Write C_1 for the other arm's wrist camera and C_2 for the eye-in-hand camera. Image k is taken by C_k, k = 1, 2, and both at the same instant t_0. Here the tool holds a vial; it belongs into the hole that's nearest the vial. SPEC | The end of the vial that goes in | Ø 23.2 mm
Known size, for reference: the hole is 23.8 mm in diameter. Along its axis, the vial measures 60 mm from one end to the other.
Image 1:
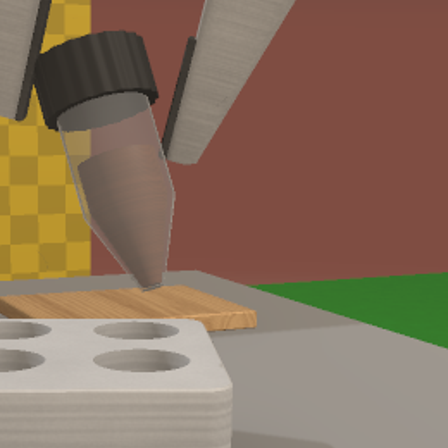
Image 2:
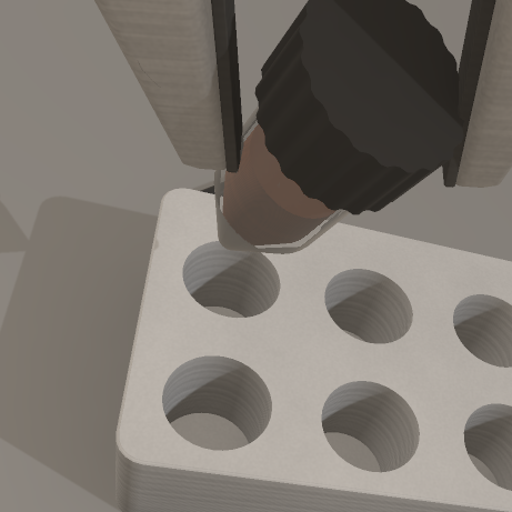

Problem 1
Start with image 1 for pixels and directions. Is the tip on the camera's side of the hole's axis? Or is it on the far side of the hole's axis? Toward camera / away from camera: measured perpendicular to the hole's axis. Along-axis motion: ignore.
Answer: far side
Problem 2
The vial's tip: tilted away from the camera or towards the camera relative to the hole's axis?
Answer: towards
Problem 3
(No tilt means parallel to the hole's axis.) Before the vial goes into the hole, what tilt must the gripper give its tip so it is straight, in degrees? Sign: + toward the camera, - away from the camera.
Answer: -16.1°
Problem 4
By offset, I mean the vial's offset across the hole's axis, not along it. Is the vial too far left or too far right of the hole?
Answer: right
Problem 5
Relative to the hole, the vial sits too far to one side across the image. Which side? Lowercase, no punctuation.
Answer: right
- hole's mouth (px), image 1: (141, 360)
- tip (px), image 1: (152, 288)
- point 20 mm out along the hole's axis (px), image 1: (142, 279)
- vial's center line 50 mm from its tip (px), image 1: (98, 94)
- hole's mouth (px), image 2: (232, 278)
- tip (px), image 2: (230, 237)
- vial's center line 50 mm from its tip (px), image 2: (351, 113)
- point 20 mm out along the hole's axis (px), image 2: (246, 218)
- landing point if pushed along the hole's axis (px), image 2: (219, 287)
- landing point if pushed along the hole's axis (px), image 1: (151, 356)
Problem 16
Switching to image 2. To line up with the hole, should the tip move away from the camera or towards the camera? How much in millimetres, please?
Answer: away, 3.9 mm
